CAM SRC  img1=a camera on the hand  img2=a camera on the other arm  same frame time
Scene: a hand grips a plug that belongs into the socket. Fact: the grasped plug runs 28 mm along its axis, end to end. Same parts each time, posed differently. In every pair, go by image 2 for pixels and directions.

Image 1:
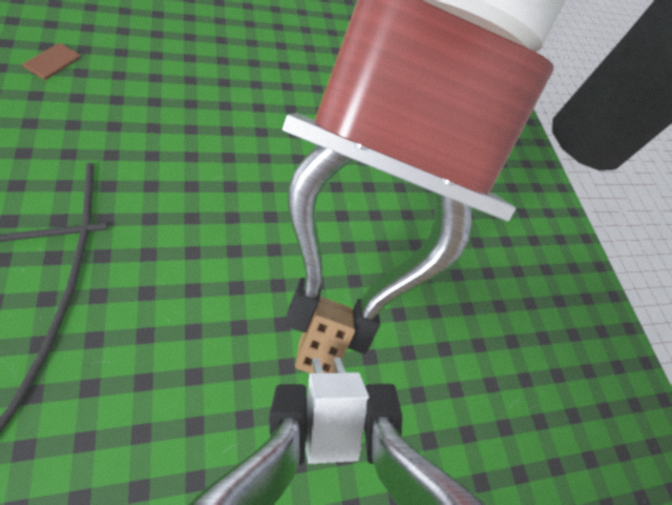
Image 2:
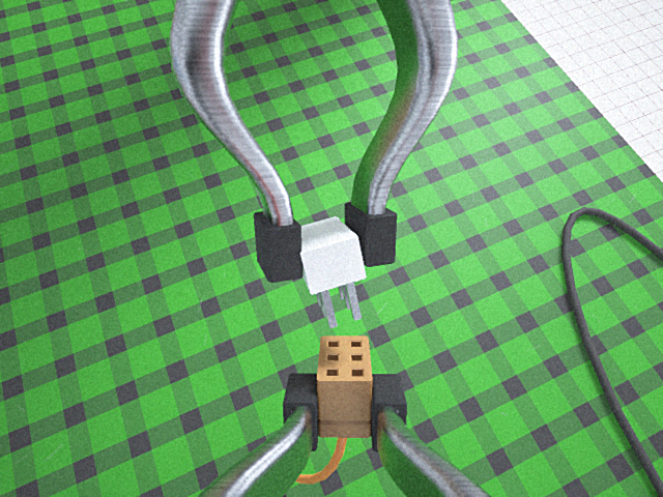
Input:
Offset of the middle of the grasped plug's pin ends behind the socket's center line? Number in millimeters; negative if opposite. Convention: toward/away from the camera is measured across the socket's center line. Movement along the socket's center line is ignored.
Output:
+4.5
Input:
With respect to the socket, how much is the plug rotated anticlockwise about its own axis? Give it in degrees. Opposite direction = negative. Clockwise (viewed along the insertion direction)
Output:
+15
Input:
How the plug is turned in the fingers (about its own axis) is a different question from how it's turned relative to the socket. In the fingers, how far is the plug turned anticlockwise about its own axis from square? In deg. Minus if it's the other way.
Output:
-7
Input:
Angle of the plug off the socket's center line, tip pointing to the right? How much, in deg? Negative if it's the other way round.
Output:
+12
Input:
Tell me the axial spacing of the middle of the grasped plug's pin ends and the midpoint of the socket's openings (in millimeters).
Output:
14.8

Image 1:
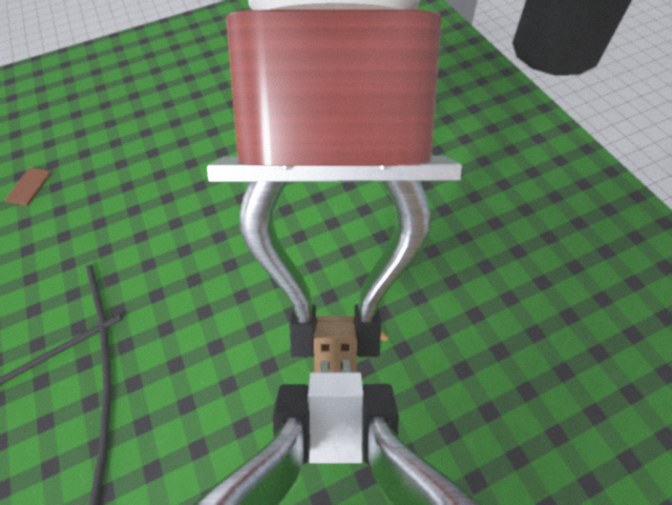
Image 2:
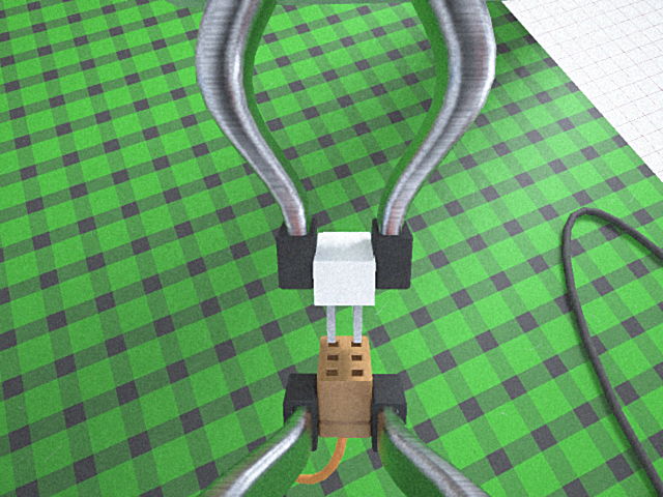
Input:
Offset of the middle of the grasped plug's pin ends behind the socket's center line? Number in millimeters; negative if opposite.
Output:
0.0
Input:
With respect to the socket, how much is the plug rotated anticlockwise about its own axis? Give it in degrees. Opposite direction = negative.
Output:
0
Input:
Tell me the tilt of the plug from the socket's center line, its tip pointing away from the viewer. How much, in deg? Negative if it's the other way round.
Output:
0
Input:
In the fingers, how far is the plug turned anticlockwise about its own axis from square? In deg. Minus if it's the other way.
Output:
0
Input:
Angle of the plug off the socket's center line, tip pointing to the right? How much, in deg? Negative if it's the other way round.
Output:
0
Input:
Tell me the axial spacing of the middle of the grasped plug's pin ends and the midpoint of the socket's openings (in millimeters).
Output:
11.5

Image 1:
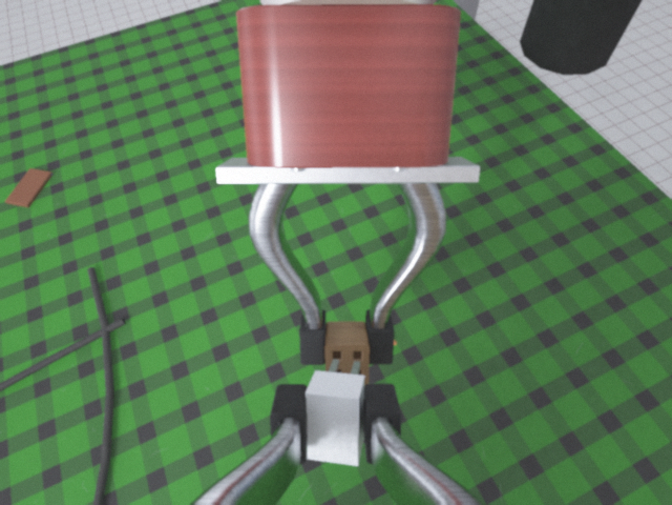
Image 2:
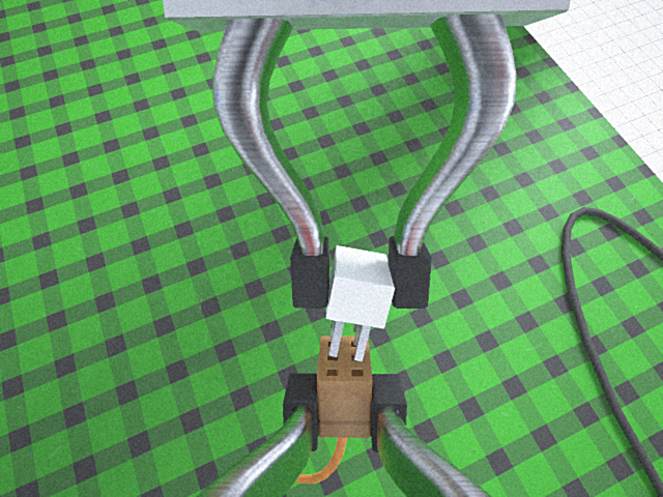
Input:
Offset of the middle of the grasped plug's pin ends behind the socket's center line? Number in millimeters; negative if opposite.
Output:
-0.2
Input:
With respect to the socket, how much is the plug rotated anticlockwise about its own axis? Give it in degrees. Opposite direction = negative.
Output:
0
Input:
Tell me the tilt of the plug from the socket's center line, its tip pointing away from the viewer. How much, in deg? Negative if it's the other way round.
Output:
0
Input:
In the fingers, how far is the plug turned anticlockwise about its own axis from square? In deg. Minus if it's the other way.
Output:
0
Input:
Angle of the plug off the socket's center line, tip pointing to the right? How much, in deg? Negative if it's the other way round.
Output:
-11
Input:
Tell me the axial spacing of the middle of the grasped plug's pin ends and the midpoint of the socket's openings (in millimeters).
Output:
6.0

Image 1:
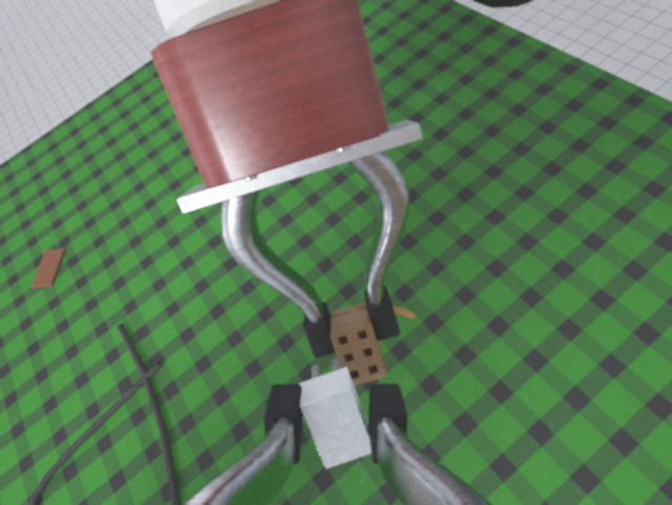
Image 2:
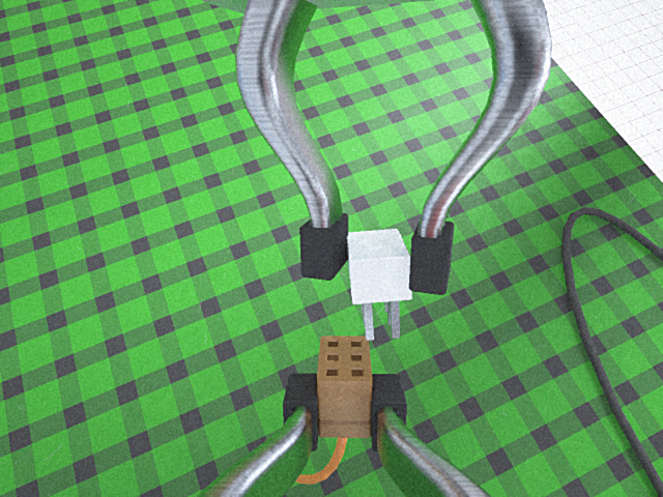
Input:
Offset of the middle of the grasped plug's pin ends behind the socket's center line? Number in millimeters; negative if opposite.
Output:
+2.2
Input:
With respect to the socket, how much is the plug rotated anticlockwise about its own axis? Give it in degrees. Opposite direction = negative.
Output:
+2
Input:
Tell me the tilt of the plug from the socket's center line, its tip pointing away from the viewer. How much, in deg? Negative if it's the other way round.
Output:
0
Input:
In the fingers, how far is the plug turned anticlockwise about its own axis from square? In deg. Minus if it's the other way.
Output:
+19
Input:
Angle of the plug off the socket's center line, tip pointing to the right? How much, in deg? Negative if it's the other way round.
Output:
+4
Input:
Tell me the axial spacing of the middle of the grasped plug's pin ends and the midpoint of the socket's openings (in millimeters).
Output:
11.7
